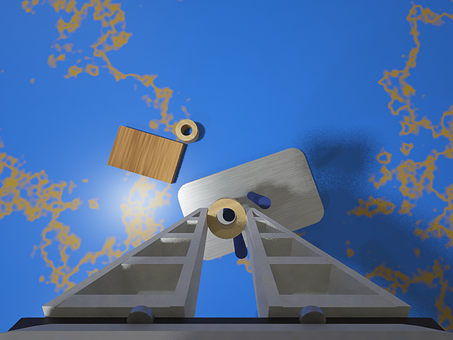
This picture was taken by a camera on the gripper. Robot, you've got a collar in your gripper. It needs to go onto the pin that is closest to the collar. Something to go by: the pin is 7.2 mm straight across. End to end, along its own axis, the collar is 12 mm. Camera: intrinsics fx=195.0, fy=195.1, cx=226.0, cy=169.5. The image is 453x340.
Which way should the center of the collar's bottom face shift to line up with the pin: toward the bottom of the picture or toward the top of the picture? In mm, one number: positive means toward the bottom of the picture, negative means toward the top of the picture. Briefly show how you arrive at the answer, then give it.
Leading end at [226, 214], pin at [228, 215]
Gap along the axis ≈ 4.6 mm
Pushed straight on, it lands at [226, 213]
Its miss has a component of 2.1 px toward the top of the picture
Scale that way ≈ 1.75 px/mm
Offset = 2.1 / 1.75 = 1.2 mm
=> +1.2
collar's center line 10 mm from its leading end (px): [226, 217]
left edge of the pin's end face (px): [222, 215]
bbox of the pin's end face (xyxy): [222, 209, 235, 221]
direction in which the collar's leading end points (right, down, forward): [0.00, 0.07, 1.00]
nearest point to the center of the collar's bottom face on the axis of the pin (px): [229, 216]
